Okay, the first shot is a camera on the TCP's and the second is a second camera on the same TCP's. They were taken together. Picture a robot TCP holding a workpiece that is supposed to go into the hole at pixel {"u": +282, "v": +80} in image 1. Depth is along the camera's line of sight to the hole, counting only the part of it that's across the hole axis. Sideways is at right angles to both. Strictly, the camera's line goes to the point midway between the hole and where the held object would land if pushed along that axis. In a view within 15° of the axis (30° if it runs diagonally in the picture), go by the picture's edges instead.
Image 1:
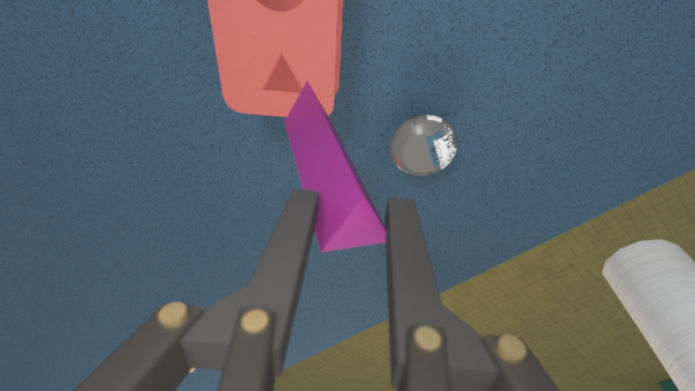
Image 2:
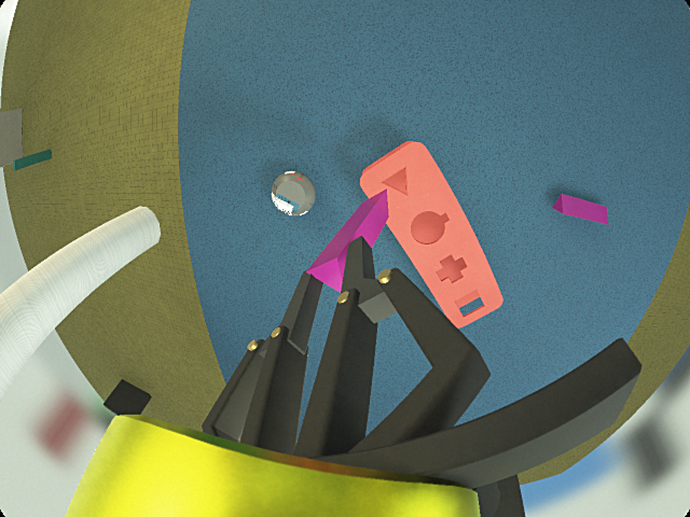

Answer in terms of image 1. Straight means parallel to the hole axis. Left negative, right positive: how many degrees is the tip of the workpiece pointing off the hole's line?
-17.4°
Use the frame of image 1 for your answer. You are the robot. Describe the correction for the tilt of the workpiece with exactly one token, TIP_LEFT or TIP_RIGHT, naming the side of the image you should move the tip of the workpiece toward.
TIP_RIGHT
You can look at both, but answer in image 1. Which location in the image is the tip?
(307, 107)
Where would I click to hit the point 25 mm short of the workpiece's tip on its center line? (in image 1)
(318, 132)
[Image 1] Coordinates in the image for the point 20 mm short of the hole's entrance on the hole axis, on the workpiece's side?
(273, 93)
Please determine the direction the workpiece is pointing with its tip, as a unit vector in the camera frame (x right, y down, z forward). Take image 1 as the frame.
[-0.26, -0.61, 0.75]
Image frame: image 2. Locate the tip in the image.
(379, 202)
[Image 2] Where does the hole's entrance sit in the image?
(398, 181)
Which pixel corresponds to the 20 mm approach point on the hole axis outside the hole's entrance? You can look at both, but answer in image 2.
(400, 185)
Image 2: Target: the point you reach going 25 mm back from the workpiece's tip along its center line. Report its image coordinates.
(368, 218)
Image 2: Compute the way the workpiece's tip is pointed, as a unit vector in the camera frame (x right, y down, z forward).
[0.38, -0.57, 0.73]
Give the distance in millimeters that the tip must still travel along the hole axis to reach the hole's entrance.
32 mm
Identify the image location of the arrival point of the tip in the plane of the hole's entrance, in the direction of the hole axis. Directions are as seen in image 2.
(379, 193)
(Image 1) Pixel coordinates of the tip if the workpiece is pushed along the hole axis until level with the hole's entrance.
(317, 83)
